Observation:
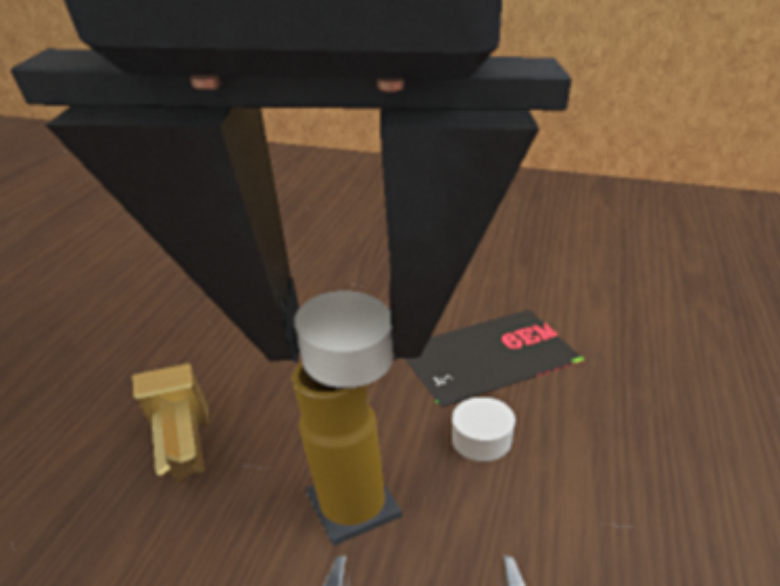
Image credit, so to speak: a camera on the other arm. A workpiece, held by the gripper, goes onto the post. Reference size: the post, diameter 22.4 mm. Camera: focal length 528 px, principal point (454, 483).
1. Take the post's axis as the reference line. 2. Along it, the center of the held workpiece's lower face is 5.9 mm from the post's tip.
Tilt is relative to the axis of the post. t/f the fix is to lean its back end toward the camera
false
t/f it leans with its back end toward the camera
true
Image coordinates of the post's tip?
(328, 373)
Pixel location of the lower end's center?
(348, 356)
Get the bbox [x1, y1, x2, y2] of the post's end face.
[293, 352, 363, 395]
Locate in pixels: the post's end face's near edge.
(331, 395)
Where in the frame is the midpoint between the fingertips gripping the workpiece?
(347, 344)
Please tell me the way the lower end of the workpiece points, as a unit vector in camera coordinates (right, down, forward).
[-0.08, 0.58, 0.81]
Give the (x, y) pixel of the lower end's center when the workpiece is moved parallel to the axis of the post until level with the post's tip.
(350, 372)
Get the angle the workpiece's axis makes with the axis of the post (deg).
5.3 degrees
